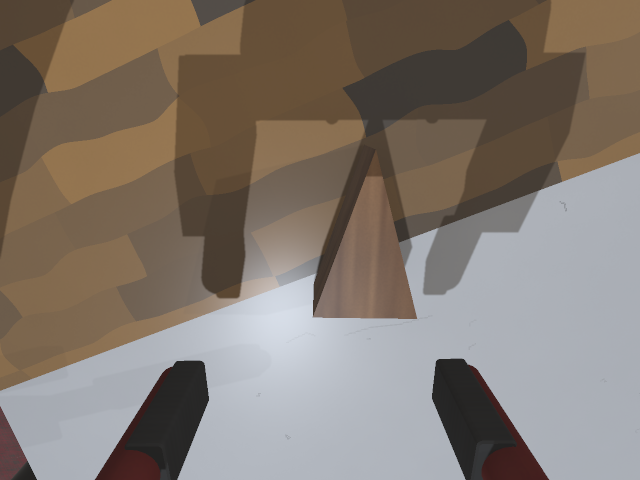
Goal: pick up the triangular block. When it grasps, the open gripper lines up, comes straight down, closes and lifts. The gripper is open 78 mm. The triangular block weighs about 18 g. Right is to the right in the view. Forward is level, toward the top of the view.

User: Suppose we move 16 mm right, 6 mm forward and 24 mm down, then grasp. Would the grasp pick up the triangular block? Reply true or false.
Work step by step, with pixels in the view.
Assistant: Open fingertips: (264, 326) and (456, 325)
Their height above the table: 13 mm
Way in: clear.
Between the pads: nothing. They close 5 mm to the side of it.
Answer: false
